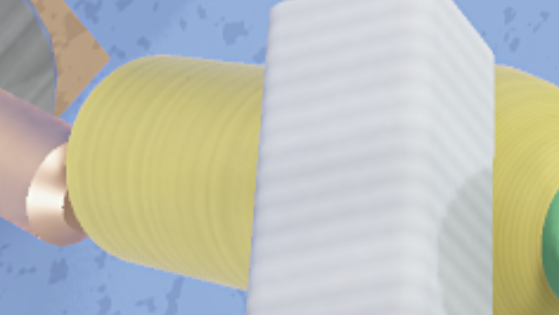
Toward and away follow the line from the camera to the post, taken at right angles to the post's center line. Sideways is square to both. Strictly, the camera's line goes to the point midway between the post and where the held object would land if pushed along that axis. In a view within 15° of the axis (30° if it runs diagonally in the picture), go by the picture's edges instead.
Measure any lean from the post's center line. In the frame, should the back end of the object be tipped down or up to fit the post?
down
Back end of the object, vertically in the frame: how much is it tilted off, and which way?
9°, up
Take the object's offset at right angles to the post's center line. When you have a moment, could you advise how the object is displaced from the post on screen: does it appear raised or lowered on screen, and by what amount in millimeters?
Raised, 4 mm
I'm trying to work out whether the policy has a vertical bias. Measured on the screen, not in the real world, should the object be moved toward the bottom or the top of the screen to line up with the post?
Bottom
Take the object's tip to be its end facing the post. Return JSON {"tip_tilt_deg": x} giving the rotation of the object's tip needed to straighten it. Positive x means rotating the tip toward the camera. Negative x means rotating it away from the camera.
{"tip_tilt_deg": 12}
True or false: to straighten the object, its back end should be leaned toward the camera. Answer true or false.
false
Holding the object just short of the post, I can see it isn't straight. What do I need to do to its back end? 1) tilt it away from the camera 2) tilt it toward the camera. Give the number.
1
